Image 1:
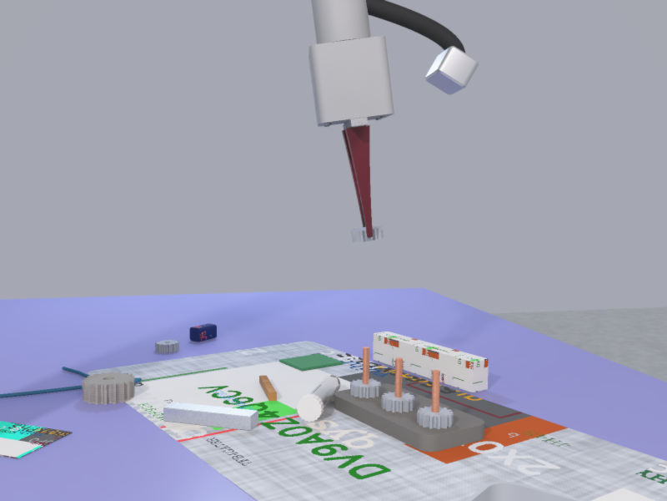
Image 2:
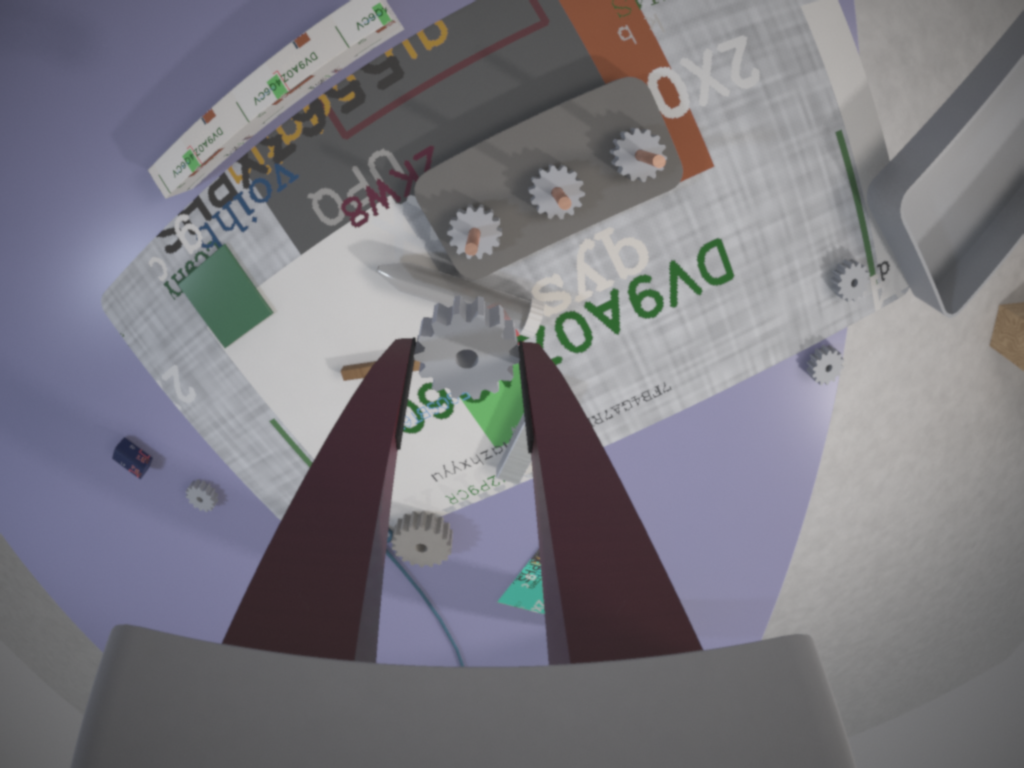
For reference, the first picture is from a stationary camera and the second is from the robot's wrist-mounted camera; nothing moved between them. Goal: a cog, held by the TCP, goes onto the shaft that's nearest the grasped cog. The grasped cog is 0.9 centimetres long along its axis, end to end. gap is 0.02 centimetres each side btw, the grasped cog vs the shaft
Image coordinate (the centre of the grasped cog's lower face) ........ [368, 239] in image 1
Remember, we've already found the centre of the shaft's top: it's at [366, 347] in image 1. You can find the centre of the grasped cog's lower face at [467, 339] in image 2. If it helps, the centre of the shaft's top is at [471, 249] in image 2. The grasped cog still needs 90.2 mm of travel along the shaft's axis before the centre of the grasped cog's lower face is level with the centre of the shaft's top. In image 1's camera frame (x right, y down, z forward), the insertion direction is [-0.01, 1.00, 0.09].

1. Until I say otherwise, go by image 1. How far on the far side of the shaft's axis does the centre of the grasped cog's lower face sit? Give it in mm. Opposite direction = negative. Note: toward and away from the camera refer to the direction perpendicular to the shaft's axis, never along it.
-3.7
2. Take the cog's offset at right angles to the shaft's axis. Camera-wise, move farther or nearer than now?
Farther
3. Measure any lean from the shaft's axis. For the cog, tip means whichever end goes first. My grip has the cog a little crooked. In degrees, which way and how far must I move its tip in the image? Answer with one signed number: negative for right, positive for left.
8.0°
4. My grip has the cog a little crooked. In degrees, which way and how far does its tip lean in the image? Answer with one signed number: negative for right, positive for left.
-8.0°
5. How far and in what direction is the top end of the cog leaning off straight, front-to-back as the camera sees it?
3.2° toward the camera
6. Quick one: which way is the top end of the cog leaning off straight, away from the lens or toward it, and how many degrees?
Toward the lens, 3.2°
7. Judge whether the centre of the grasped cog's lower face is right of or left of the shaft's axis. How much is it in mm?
0.3 mm right
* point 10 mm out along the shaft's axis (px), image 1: [366, 335]
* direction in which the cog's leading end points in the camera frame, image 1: [0.13, 0.98, 0.14]
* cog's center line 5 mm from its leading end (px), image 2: [467, 349]
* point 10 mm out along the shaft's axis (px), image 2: [469, 255]
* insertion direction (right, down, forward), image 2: [-0.02, -0.50, 0.87]
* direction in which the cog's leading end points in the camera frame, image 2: [-0.05, -0.62, 0.79]
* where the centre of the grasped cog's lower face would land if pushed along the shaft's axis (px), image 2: [480, 249]
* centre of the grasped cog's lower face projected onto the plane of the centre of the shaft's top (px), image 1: [366, 348]
